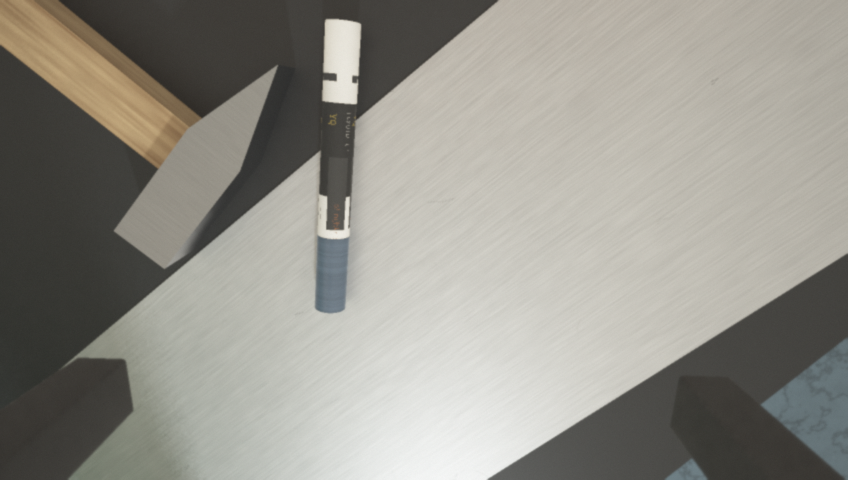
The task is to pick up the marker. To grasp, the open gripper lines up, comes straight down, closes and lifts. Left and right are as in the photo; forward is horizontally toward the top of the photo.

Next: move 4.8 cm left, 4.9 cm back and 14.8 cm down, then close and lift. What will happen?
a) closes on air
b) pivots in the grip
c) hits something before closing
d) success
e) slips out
a

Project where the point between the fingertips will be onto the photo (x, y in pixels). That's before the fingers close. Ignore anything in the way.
[325, 312]

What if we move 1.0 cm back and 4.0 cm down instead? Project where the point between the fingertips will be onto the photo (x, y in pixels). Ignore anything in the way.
[410, 342]

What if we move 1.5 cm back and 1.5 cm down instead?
[405, 414]

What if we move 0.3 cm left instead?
[387, 394]
